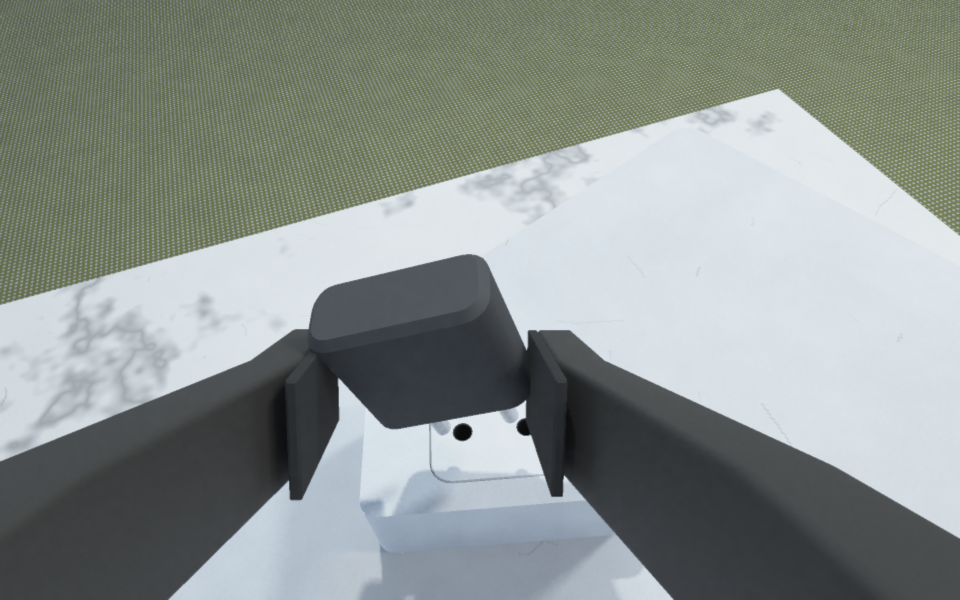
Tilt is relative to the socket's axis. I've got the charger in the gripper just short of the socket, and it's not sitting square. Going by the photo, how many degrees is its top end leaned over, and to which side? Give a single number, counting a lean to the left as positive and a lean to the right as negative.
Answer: 14°
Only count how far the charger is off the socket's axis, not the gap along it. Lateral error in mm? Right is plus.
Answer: -4.6 mm
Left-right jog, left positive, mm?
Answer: -4.6 mm
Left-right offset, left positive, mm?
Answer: 4.6 mm
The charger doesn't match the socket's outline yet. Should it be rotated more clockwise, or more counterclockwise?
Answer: It should be rotated more counterclockwise.
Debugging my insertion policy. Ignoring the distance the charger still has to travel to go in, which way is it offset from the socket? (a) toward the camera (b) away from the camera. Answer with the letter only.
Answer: a
